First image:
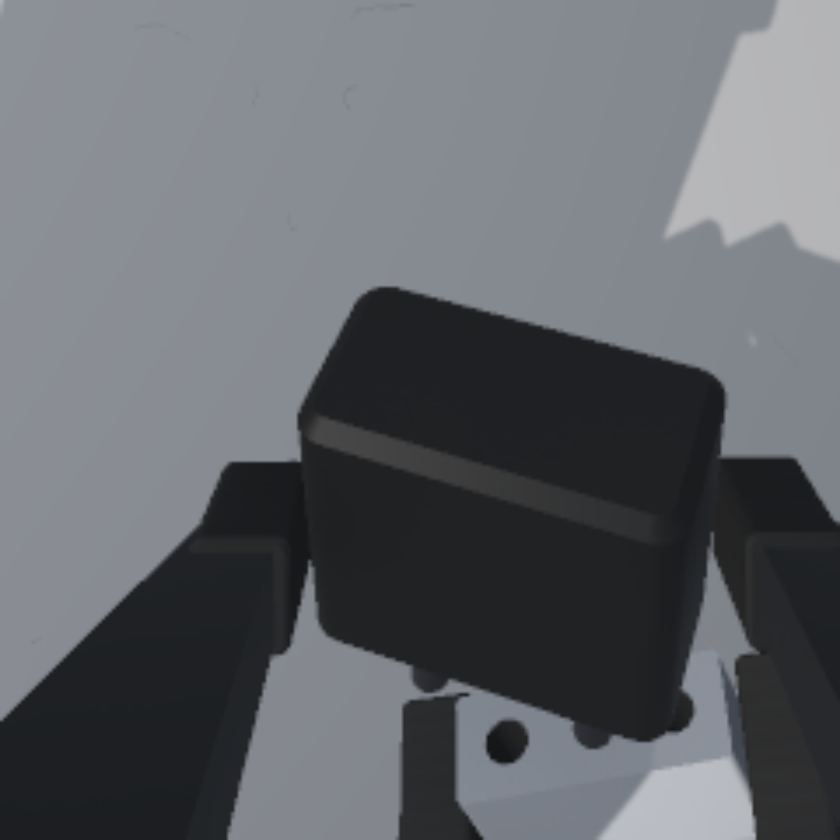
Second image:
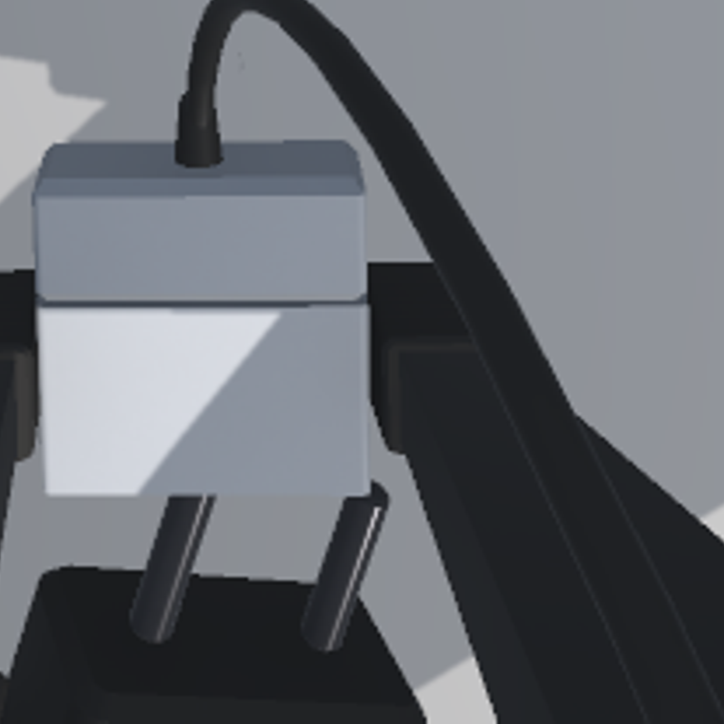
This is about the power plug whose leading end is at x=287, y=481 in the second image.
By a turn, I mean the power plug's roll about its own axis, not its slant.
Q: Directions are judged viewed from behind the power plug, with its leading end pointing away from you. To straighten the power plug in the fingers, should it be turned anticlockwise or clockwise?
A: Anticlockwise
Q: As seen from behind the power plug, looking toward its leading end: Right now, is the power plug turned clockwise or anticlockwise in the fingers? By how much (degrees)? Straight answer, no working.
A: Clockwise, 20°
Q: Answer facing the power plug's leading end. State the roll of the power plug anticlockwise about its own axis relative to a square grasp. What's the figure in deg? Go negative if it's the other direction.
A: 20
